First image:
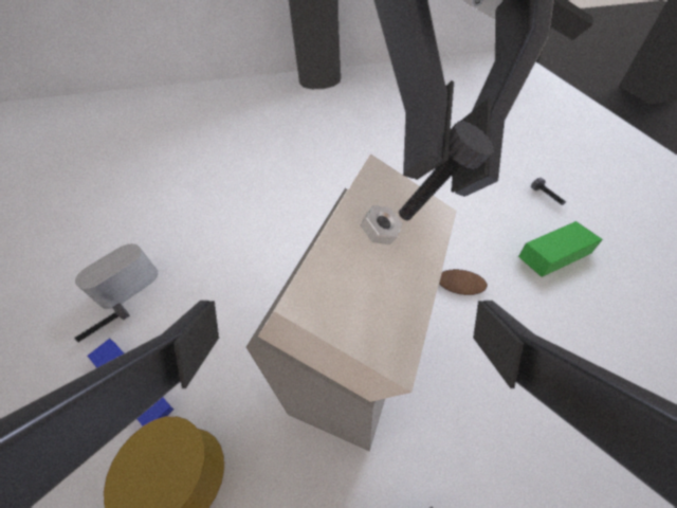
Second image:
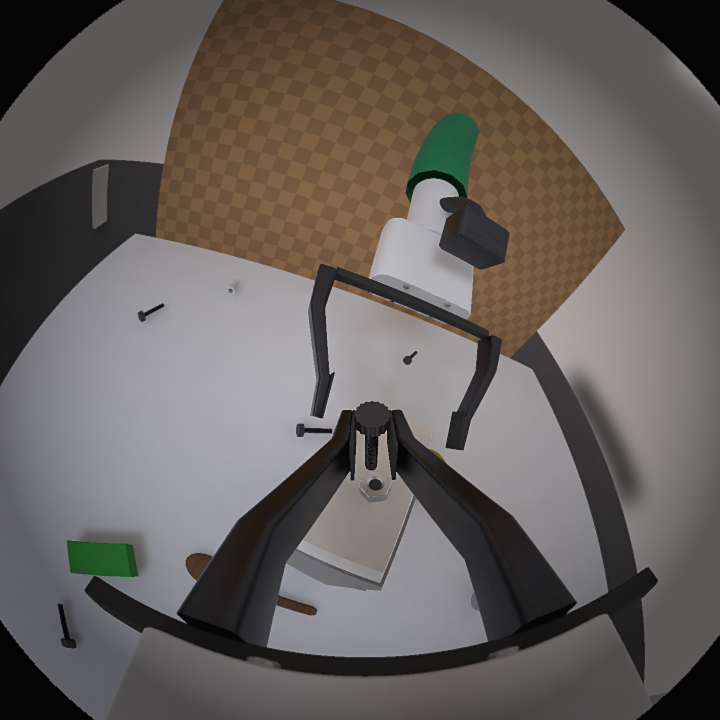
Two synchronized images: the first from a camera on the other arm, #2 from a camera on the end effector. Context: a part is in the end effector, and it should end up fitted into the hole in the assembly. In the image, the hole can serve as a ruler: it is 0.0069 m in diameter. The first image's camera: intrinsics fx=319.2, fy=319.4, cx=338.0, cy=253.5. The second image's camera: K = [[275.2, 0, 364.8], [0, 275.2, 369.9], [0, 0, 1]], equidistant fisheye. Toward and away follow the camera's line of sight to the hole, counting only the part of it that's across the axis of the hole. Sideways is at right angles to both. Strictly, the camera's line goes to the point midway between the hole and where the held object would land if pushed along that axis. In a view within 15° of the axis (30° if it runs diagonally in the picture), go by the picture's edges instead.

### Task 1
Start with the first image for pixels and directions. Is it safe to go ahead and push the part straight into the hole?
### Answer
No. Swing the part's back end 2.0° towards the camera, pivoting on its tip. Shift the part 4.2 mm left and 1.9 mm away from the camera. Then slide it straight in.
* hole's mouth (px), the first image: (385, 220)
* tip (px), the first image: (404, 215)
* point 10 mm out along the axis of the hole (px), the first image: (397, 206)
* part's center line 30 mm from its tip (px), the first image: (455, 158)
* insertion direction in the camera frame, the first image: [-0.38, 0.47, 0.80]
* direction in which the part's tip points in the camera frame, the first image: [-0.38, 0.51, 0.77]
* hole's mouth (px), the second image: (375, 483)
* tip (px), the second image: (371, 465)
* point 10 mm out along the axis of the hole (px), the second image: (375, 473)
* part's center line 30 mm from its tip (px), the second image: (372, 427)
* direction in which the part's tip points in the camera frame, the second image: [0.00, 0.78, 0.62]
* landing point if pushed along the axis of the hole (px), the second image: (370, 477)
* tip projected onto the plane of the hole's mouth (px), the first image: (390, 229)
